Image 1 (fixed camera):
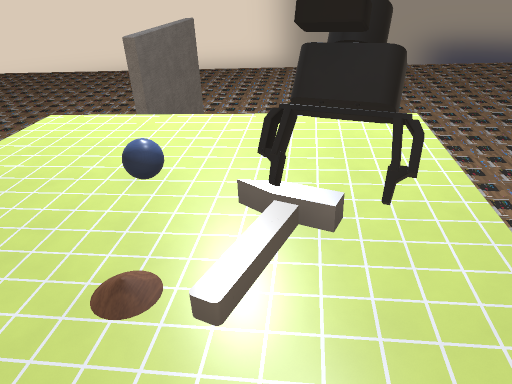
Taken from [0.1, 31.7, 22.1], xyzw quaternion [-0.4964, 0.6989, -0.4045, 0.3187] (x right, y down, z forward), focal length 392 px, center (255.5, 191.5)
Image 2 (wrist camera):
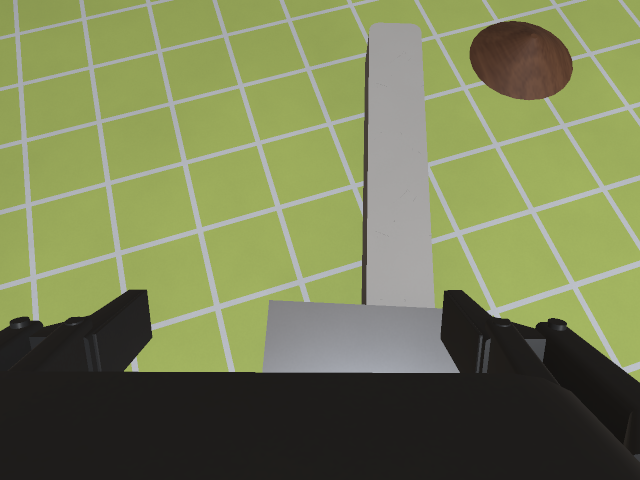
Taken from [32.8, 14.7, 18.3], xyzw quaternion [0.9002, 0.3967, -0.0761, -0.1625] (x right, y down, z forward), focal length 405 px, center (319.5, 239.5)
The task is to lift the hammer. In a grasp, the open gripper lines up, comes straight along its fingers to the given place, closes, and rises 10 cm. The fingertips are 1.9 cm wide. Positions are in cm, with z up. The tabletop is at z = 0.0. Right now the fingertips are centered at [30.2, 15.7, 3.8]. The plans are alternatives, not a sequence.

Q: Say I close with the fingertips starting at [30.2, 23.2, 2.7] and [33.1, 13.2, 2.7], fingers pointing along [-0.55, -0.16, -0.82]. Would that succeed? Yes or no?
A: No

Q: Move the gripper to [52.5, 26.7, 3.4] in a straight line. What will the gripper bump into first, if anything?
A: Nothing
